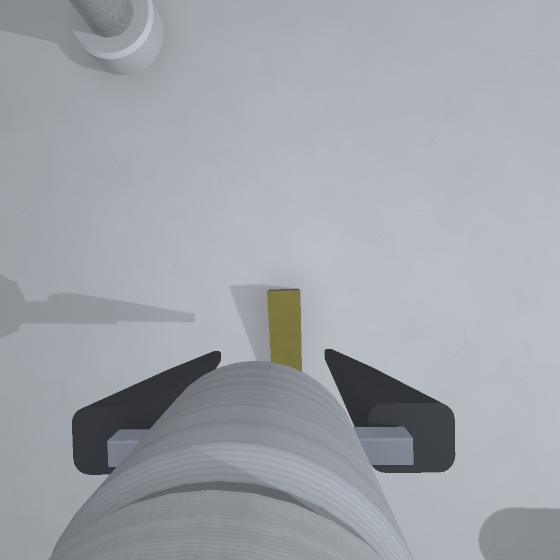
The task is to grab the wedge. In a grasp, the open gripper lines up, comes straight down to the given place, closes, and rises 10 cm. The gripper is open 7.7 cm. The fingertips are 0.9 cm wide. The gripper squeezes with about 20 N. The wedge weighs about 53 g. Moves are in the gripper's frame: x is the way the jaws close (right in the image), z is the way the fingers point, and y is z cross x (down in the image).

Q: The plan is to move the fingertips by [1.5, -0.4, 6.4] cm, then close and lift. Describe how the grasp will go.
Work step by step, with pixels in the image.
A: Open fingertips: [253, 328] and [326, 327]
Their height above the table: 1.4 cm
Way in: clear.
The fingers overlap it by 0.6 cm from their tips.
Width at the pads: 3.2 cm
Once gripped, the pads press on it head-on.
Weight: about 53 g
Center of mass: [285, 329], 0.2 cm horizontally from the middle of where it's gripped
The pads can hold that.
Answer: It's held firmly, and lifts cleanly.

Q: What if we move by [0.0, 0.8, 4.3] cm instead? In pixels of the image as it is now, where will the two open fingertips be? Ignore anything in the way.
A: [235, 347] and [315, 345]

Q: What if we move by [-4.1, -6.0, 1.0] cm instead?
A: [171, 277] and [268, 275]
